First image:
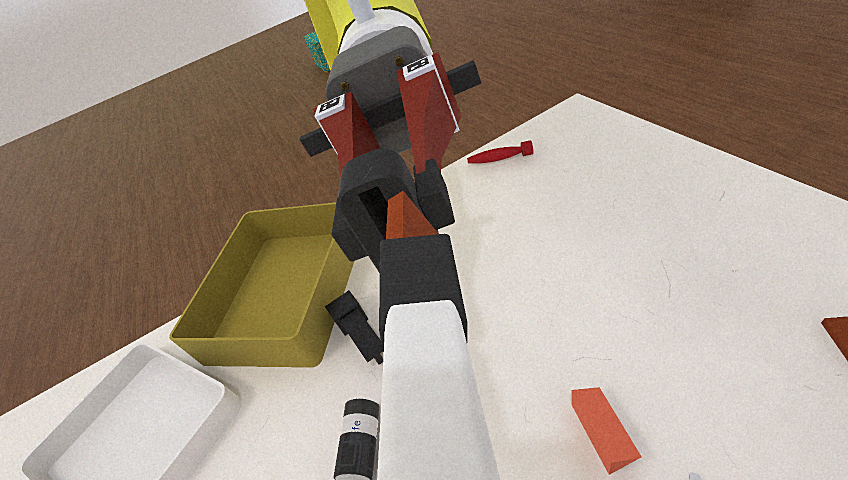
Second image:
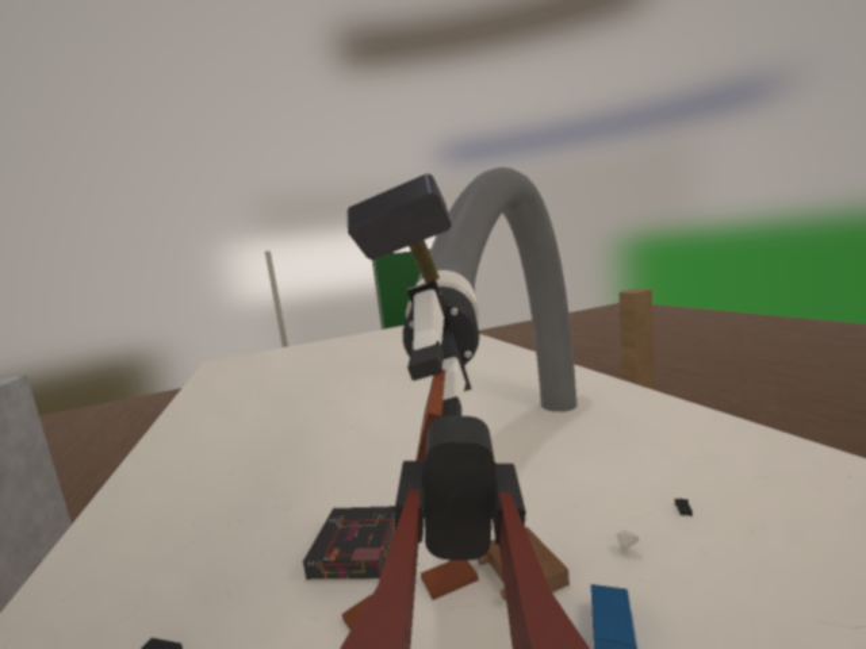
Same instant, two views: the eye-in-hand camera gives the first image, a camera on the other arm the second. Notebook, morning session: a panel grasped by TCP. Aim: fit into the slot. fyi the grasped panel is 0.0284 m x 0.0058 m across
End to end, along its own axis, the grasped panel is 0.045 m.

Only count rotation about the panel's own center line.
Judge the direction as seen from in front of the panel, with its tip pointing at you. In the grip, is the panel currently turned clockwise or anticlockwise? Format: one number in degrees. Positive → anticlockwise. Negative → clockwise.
-31
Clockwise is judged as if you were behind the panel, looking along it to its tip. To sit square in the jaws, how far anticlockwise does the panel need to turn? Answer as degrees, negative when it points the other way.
-31
